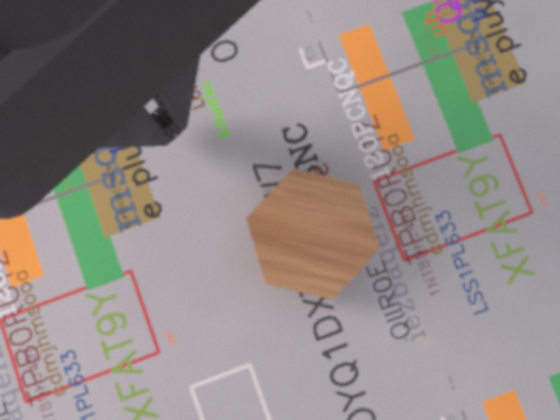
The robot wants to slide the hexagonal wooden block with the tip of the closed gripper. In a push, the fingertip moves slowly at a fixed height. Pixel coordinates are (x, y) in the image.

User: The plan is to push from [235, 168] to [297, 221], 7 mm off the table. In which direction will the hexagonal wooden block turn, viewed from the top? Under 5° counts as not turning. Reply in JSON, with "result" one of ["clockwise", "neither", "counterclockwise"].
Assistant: {"result": "neither"}
